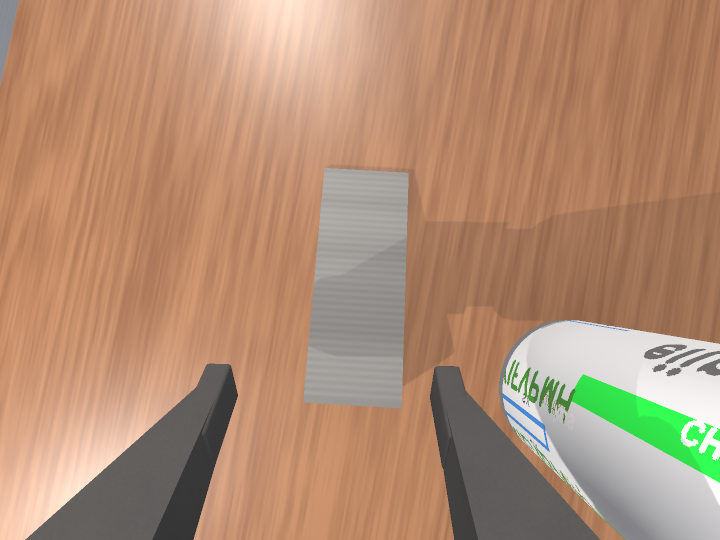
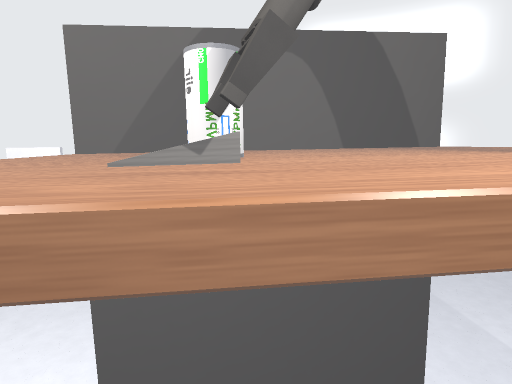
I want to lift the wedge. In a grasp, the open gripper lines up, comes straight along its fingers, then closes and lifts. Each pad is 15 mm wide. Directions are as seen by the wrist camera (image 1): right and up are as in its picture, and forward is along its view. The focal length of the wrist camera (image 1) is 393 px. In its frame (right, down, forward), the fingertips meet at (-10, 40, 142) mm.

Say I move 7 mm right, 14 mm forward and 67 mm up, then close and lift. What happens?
The fingers miss it, and close on air.

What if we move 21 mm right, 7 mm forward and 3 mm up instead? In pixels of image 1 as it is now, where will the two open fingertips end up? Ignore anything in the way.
(295, 367) and (482, 369)

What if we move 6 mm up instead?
(236, 364) and (432, 366)
